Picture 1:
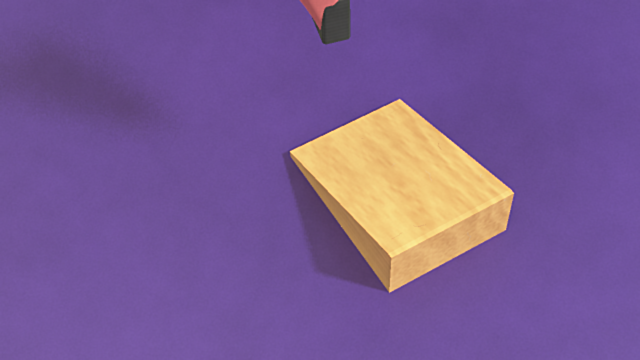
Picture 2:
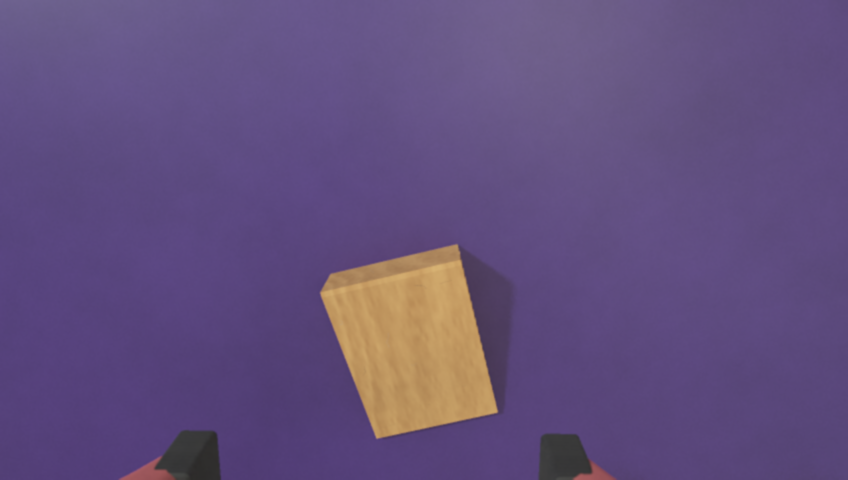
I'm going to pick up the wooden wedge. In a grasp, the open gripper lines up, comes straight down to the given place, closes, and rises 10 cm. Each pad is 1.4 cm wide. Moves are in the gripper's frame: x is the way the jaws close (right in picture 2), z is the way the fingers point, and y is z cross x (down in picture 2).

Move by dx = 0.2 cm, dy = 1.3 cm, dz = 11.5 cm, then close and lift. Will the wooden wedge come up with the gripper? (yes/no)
yes

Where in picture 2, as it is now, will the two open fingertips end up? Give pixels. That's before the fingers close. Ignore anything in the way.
(327, 322) and (491, 323)
